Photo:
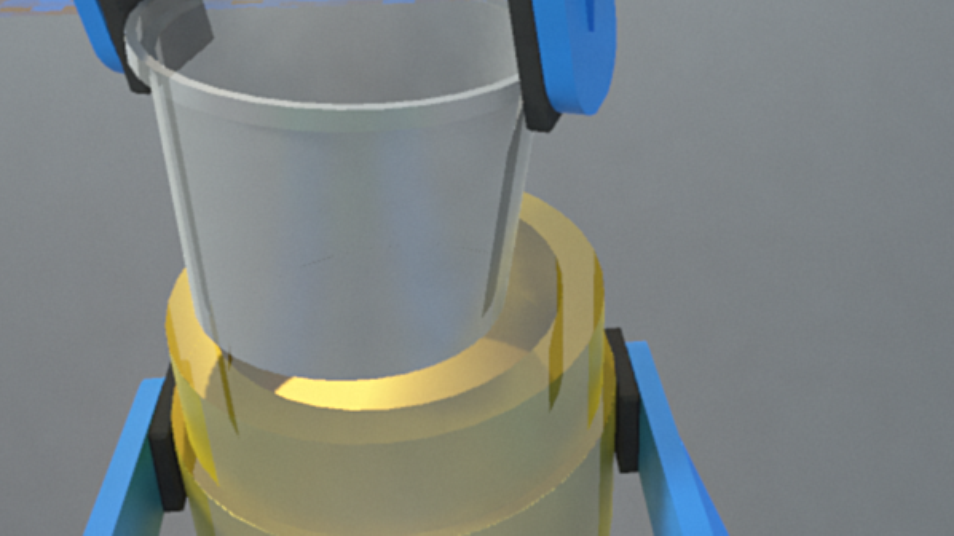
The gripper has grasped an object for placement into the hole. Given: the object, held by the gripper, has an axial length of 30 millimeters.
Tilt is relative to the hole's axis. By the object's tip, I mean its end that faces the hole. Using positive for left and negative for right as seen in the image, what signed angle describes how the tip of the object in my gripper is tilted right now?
5°

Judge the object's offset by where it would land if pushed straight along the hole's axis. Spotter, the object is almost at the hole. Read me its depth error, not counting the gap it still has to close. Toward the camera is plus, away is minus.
+6 mm

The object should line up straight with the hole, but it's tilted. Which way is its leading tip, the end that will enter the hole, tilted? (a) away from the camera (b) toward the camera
b

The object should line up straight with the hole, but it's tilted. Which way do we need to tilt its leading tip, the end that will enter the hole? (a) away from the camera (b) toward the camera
a

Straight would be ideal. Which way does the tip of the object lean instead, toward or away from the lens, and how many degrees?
Toward the lens, 4°

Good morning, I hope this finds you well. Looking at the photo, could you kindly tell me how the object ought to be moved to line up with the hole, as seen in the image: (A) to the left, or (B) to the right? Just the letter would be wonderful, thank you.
B
